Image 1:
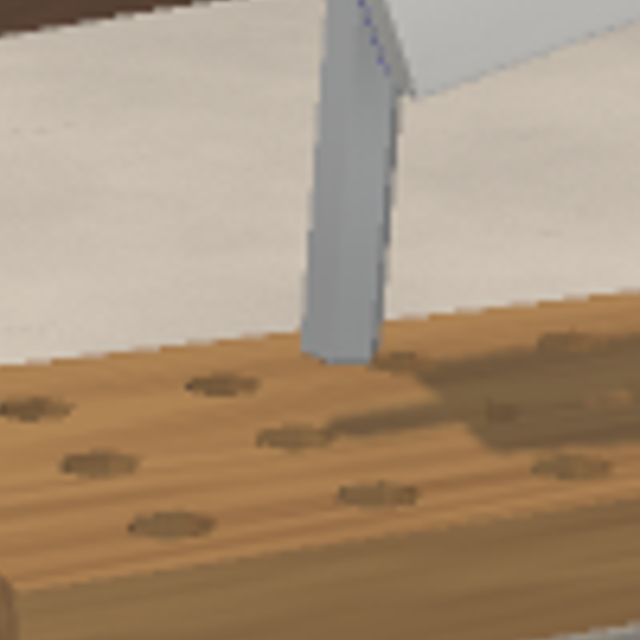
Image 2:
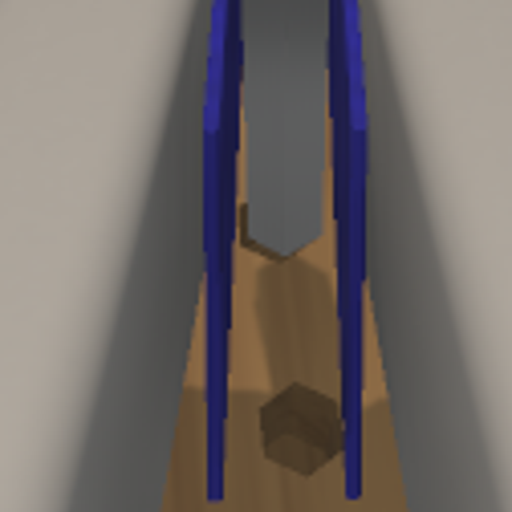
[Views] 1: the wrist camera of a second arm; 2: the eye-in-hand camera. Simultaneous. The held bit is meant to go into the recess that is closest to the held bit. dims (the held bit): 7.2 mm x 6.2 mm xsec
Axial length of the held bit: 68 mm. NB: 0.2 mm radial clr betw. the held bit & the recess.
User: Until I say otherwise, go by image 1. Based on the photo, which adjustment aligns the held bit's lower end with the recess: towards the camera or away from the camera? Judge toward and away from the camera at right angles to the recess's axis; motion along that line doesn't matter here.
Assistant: towards
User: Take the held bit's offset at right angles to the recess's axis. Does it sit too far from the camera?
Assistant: Yes.
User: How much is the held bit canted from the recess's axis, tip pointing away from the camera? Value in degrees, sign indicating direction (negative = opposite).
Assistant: 5
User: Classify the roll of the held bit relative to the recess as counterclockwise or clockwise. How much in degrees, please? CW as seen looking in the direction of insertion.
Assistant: clockwise, 7°
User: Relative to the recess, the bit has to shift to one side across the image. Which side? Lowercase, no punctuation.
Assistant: left
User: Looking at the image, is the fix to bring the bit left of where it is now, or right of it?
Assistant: The fix is to bring it left.
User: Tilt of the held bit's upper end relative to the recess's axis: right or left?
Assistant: right
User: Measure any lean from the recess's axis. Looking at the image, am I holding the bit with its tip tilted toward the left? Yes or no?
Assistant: Yes
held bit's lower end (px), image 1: (339, 352)
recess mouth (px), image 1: (297, 437)
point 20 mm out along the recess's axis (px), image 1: (296, 210)
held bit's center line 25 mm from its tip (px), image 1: (362, 71)
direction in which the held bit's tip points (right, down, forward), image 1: [-0.10, 0.93, 0.35]
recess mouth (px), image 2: (275, 224)
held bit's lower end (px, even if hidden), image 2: (284, 218)
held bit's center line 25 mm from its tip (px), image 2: (285, 44)
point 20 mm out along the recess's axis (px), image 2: (298, 86)
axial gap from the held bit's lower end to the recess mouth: 7.2 mm
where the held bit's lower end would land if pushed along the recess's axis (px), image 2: (276, 265)
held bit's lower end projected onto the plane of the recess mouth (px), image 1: (339, 433)
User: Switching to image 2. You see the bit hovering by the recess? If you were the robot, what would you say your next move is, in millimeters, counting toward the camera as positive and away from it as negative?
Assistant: -3.8 mm
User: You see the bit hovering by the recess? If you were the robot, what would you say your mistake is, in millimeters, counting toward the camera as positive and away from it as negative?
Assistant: +3.8 mm
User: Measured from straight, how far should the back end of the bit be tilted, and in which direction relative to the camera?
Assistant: 4°, away from the camera
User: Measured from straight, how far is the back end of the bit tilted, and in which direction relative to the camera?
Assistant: 4°, toward the camera
